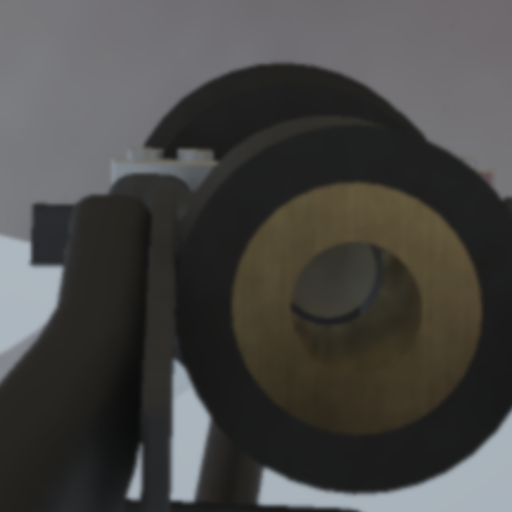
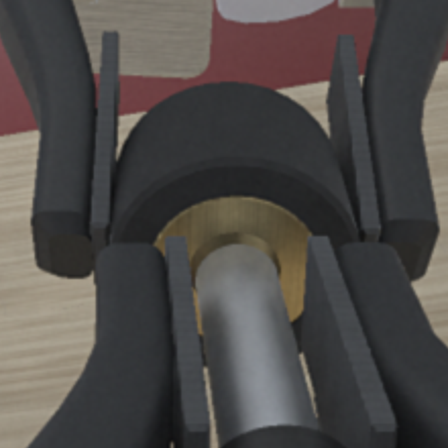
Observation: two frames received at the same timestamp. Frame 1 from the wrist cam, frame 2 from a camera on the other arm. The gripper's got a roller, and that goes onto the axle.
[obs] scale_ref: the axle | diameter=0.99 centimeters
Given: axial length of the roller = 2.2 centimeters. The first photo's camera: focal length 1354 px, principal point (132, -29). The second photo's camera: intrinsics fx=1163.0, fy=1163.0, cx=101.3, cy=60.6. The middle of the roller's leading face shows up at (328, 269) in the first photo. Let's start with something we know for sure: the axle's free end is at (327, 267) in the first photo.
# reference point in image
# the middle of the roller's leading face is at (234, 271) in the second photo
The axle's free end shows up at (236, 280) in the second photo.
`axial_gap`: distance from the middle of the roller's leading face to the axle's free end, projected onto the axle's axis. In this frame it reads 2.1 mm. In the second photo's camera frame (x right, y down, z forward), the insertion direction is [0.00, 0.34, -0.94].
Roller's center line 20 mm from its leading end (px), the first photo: (353, 304)
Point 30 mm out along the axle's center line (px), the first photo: (349, 298)
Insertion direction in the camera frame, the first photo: [0.08, 0.13, 0.99]
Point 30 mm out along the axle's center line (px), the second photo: (214, 172)
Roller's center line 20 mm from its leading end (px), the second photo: (226, 188)
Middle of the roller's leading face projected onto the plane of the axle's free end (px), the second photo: (236, 280)
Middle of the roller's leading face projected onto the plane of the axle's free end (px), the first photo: (327, 267)
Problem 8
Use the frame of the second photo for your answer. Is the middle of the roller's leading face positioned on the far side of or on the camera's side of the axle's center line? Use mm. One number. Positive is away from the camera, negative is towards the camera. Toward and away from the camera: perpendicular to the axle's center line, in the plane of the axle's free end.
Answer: 0.0
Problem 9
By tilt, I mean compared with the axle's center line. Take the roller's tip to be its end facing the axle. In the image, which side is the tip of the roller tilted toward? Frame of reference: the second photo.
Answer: Left
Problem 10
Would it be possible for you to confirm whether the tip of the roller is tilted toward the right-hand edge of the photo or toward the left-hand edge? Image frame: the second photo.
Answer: It is tilted toward the left-hand edge.
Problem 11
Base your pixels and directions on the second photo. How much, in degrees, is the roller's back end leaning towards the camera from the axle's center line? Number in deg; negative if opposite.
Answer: 3
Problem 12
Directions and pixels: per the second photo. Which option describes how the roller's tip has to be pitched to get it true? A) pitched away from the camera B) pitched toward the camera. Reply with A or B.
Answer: B
